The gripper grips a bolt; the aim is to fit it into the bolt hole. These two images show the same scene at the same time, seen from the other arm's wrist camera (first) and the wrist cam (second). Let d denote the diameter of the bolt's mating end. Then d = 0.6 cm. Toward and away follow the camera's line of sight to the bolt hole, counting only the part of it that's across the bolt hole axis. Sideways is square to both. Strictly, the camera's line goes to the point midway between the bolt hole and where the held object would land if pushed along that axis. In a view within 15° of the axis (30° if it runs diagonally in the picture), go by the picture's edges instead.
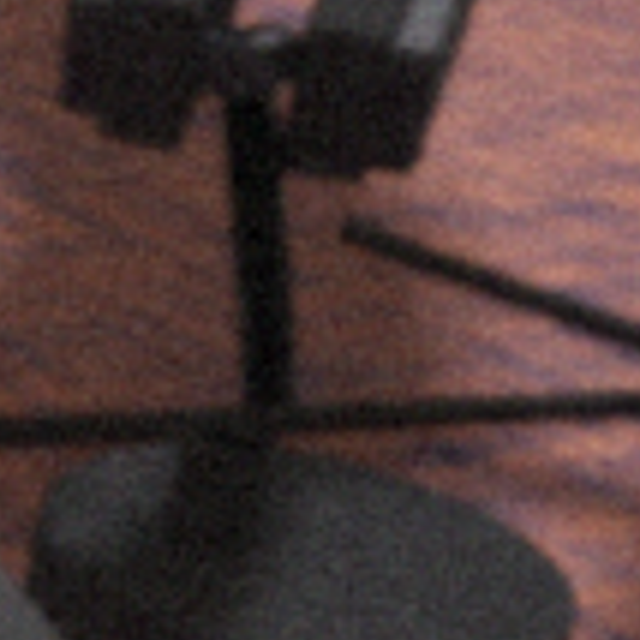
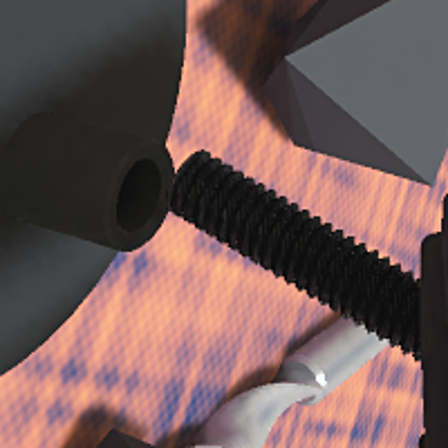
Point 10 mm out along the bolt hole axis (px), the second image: (243, 225)
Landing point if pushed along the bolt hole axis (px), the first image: (261, 444)
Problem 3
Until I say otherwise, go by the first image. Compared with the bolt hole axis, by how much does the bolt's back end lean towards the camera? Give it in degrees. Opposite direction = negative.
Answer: -1
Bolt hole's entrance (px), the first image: (234, 438)
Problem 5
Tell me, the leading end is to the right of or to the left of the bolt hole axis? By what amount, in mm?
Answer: Right, 3 mm
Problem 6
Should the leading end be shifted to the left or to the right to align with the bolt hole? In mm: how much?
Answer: Left, 3 mm
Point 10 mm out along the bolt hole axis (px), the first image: (258, 347)
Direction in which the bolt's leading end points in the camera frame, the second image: [-0.84, -0.45, 0.29]
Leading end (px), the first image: (271, 405)
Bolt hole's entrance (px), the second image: (143, 196)
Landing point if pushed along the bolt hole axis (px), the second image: (141, 167)
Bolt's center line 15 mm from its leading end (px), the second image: (338, 270)
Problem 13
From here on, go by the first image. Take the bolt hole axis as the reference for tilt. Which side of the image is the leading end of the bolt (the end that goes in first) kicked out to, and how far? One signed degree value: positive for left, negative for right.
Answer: -18°
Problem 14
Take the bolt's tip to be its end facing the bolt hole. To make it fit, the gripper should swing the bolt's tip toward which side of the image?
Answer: Left
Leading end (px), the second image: (185, 179)
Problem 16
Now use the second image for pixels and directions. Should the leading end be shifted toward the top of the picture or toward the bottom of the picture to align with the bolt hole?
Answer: Down
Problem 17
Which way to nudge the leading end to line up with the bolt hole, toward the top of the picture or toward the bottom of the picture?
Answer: Down
